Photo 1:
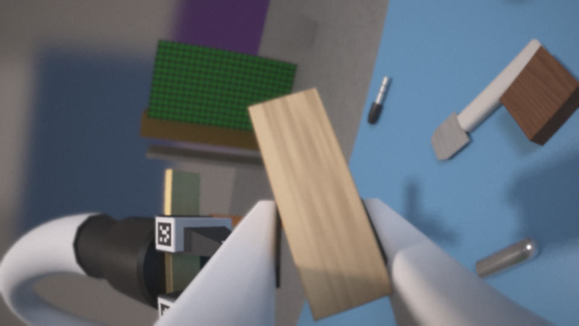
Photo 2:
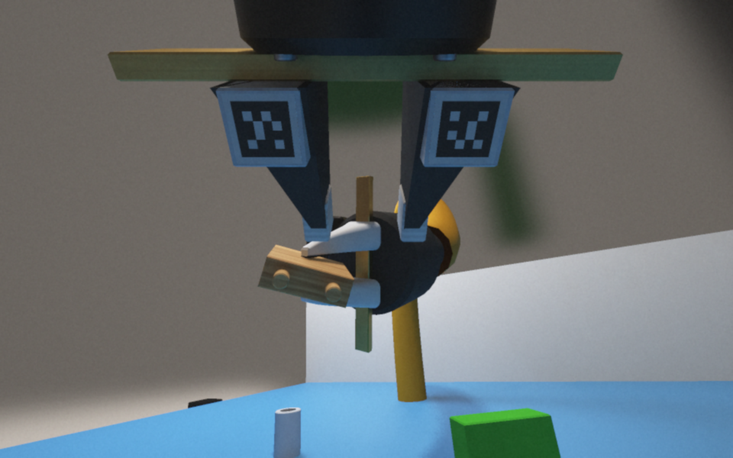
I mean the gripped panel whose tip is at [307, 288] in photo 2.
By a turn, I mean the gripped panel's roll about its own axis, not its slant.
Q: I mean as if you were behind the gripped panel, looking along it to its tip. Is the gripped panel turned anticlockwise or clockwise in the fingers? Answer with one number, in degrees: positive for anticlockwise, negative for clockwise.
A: +16
